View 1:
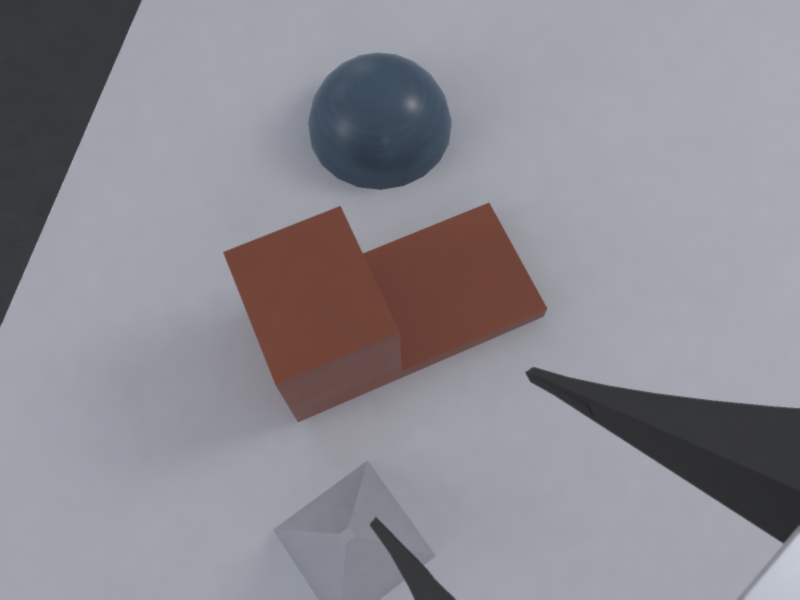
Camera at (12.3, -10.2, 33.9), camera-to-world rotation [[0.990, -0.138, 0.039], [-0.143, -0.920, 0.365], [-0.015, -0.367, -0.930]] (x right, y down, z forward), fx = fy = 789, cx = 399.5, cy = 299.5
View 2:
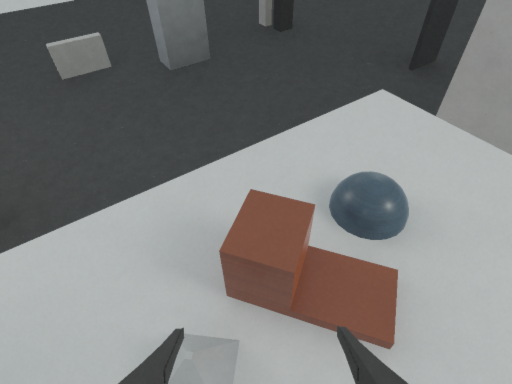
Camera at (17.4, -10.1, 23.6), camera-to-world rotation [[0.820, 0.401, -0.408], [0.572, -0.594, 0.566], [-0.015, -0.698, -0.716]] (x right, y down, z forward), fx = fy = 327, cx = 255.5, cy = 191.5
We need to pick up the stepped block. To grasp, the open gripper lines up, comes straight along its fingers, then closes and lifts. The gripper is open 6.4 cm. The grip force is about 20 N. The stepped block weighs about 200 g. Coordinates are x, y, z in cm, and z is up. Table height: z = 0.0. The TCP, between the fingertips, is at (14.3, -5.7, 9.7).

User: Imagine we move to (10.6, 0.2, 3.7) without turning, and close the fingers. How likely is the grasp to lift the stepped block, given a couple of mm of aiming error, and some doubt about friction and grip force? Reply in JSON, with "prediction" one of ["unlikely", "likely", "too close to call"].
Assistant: {"prediction": "likely"}

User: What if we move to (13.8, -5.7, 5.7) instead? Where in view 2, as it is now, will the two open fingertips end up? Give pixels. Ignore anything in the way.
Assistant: (189, 355) and (313, 354)

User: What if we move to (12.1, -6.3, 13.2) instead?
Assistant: (111, 271) and (289, 268)
